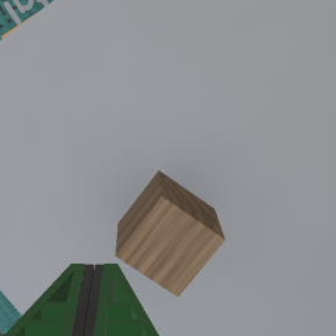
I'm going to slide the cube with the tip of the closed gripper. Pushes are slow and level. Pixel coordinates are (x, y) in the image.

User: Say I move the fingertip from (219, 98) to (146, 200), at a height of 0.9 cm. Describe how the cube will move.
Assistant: It slides, and turns counterclockwise by about 40° (seen from above).
